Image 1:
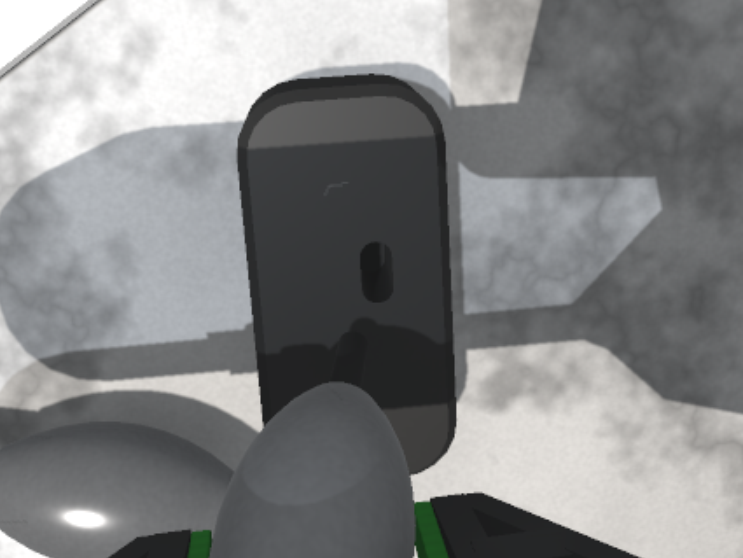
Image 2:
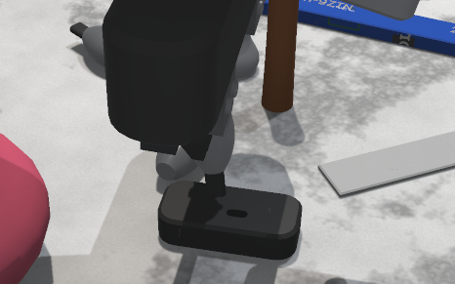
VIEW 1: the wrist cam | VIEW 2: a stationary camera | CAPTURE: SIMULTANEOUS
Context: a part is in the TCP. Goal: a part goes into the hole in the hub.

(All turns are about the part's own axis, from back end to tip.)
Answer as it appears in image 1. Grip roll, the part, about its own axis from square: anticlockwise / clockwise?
Clockwise
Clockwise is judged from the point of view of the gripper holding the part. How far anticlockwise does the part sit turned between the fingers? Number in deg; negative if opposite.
-8.7
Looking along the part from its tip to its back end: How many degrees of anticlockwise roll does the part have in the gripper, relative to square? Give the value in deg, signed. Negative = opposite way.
8.7
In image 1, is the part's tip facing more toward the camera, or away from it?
Away
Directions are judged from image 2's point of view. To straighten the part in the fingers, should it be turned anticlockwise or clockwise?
Anticlockwise
